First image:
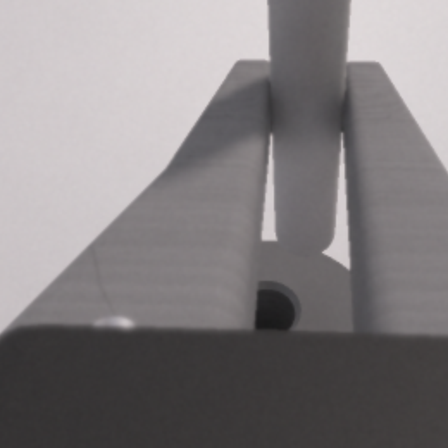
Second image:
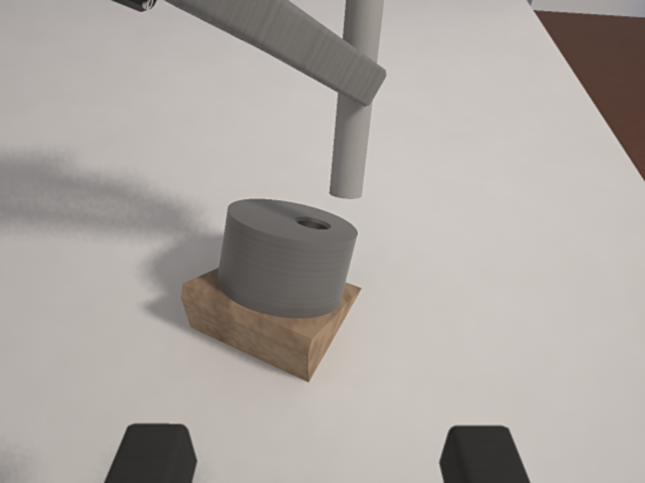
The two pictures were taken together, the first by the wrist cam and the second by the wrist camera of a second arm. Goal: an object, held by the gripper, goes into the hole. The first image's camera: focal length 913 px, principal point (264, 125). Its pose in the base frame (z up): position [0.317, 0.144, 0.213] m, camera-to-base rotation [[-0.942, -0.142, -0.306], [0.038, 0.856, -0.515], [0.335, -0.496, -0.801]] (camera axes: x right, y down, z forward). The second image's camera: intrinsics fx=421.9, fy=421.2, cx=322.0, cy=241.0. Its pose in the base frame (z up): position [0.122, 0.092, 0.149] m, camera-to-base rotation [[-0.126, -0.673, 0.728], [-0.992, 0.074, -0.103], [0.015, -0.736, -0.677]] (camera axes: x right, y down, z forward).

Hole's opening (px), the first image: (264, 310)
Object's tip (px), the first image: (305, 230)
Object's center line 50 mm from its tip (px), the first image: (307, 71)
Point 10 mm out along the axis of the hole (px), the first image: (261, 283)
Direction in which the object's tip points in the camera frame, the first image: [0.03, 0.60, 0.80]
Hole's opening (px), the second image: (312, 222)
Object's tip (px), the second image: (345, 194)
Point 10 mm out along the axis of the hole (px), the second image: (317, 199)
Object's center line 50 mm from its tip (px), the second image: (360, 49)
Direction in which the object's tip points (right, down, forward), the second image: [-0.08, 0.93, 0.36]
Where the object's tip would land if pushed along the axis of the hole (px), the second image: (336, 233)
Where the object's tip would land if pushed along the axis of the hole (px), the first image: (307, 275)
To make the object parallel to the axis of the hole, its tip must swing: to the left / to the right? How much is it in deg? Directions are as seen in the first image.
Right, 1°
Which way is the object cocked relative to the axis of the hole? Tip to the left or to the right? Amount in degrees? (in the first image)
Left, 1°
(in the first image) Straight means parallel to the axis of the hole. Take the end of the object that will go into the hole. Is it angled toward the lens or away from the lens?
Away from the lens
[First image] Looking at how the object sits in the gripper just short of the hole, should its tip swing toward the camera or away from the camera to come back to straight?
Its tip should swing 8° toward the camera.
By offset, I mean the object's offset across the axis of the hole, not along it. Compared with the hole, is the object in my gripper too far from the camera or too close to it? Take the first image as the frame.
It's too far from the camera.
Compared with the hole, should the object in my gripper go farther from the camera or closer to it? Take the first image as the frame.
It should go closer to the camera.
